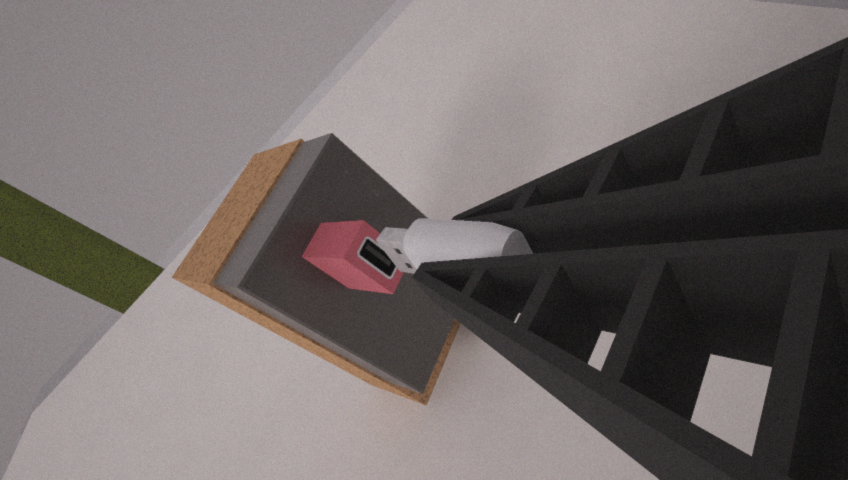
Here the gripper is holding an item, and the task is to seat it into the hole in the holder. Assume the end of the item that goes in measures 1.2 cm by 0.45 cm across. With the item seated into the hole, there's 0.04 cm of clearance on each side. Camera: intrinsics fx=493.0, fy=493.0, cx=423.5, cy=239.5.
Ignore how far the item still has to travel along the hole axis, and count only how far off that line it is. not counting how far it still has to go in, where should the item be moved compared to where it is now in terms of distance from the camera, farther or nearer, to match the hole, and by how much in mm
farther, 5.5 mm

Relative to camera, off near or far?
Near

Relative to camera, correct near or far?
Far

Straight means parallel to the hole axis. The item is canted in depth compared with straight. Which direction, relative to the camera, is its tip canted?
Toward the camera

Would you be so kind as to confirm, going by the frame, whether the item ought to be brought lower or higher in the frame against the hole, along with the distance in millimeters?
Lower, 2.3 mm

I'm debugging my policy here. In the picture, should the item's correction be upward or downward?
Downward

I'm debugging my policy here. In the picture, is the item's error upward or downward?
Upward

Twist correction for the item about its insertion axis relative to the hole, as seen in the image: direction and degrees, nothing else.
counterclockwise 11°

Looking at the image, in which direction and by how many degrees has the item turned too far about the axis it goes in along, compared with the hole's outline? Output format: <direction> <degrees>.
clockwise 11

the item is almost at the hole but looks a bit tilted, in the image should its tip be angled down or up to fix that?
its tip should be angled down.

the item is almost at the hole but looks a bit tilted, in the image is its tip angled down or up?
its tip is angled up.

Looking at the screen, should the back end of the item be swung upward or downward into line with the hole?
upward
